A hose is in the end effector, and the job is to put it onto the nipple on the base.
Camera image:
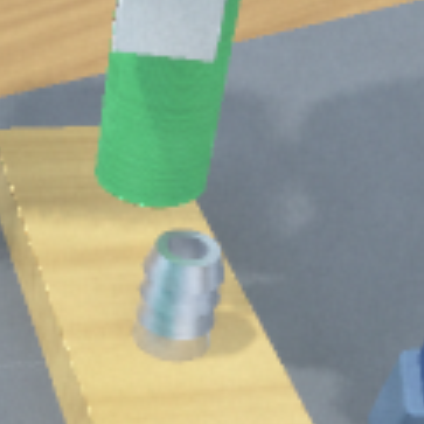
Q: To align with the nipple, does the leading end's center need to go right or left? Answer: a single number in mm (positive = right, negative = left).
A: +7.7
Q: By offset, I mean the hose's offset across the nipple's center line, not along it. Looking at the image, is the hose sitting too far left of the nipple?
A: Yes
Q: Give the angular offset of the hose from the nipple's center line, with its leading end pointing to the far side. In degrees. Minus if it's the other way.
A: -1
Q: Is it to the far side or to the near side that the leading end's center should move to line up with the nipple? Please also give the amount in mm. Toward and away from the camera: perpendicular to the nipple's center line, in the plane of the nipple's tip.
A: 12.9 mm to the near side
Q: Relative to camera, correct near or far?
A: Near
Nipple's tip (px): (187, 247)
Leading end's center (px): (150, 178)
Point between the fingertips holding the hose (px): (162, 6)
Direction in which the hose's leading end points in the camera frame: [-0.09, 0.74, 0.66]
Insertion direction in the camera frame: [-0.09, 0.74, 0.67]
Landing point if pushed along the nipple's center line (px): (147, 195)
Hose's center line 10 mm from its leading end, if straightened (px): (158, 122)
